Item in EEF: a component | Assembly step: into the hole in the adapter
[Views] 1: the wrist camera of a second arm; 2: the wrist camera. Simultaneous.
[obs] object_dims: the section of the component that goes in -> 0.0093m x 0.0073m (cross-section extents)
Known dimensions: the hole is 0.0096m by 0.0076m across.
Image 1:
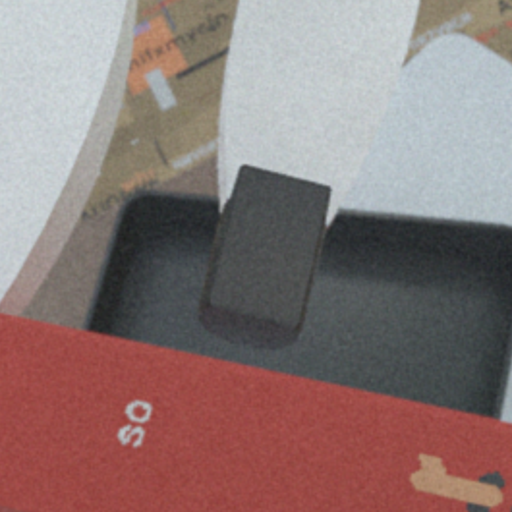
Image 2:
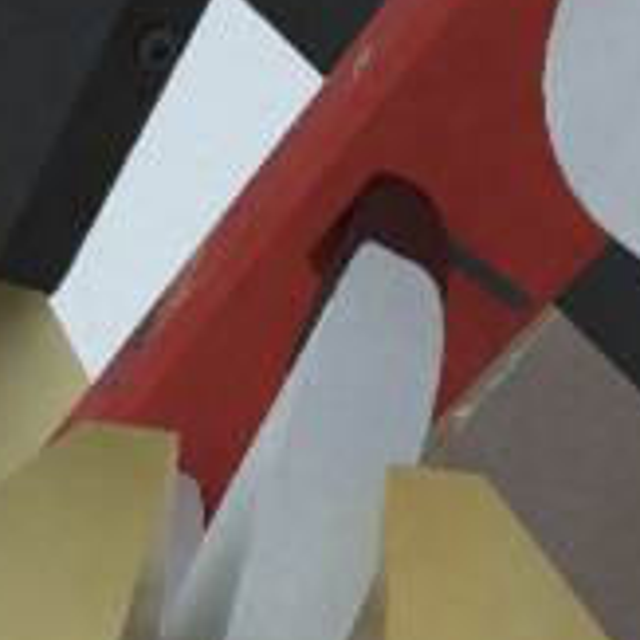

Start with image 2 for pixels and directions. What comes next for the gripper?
Swing the component's back end 4 deg to the right and 4 deg further from the camera, pivoting on its leading end. Roll it 11 deg clockwise, as seen from its back end. Shift the component 0.7 mm to the left and 1.5 mm further from the camera. Then push it straight in.
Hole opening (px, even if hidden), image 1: (249, 394)
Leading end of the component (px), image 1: (247, 327)
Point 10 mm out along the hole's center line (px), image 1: (277, 292)
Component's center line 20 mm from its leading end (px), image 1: (296, 126)
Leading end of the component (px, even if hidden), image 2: (381, 256)
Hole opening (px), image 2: (372, 237)
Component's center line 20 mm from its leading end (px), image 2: (338, 386)
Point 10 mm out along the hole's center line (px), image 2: (362, 303)
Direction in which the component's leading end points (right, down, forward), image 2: [0.21, -0.49, 0.84]
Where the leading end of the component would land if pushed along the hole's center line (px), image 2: (386, 219)
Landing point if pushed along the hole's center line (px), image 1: (230, 389)
